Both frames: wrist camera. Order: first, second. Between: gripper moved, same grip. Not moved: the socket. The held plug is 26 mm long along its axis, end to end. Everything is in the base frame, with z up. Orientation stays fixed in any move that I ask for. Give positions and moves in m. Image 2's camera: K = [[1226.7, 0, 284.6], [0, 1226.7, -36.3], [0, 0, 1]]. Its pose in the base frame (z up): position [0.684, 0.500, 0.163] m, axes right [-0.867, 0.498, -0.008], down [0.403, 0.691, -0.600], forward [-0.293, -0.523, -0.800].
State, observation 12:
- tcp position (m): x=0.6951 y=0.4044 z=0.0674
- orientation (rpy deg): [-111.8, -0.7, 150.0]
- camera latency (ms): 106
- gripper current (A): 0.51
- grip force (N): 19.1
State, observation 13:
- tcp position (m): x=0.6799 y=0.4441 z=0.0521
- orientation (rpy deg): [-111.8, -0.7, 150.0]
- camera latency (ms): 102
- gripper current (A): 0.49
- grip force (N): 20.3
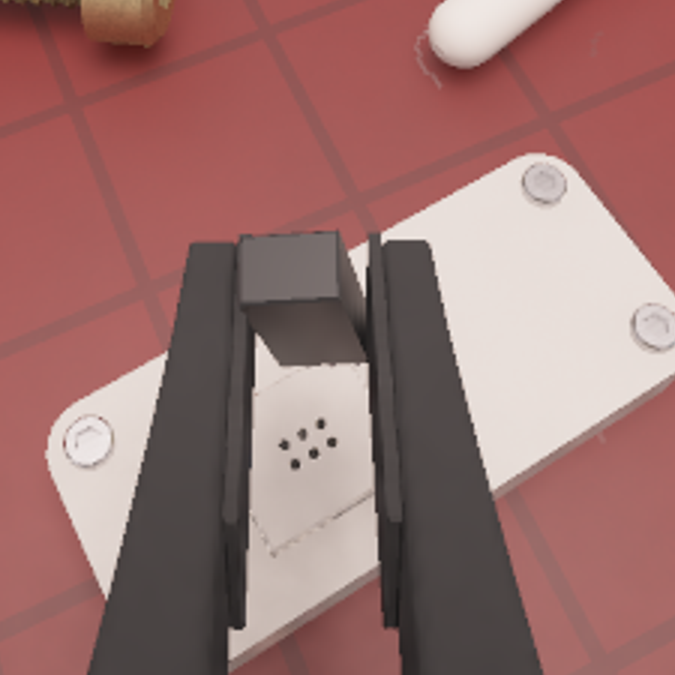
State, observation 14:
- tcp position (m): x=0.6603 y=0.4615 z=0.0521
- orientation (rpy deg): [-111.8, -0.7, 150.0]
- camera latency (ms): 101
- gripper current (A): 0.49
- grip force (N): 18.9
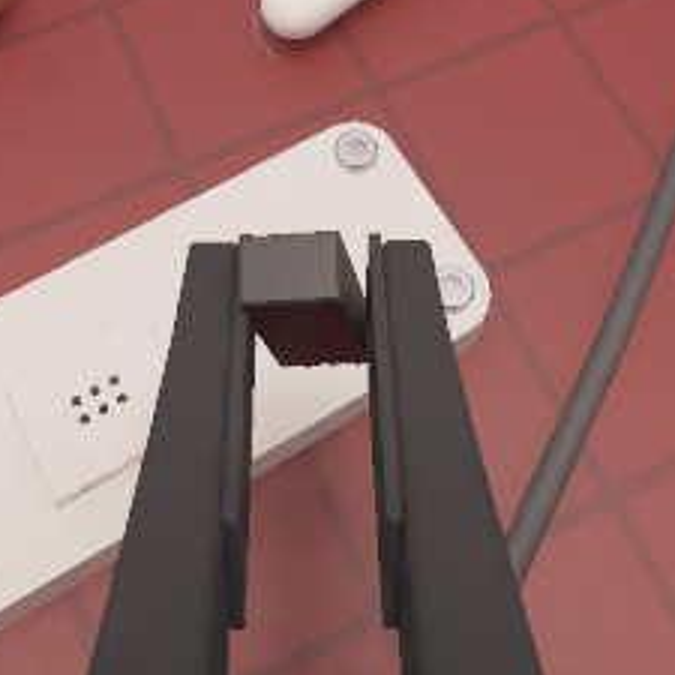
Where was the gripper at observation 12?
x=0.6951 y=0.4044 z=0.0674
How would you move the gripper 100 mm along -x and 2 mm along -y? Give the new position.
x=0.5603 y=0.4595 z=0.0521
